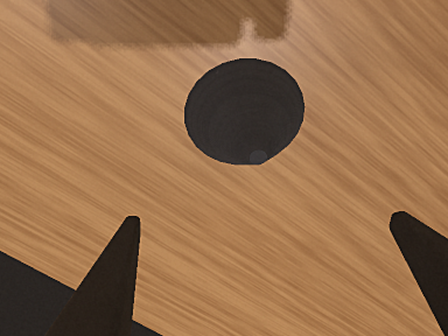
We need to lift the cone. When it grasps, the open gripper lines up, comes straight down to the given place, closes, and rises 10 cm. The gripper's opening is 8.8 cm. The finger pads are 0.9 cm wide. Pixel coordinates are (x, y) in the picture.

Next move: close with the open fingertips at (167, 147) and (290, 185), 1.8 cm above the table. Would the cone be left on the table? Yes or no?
Yes
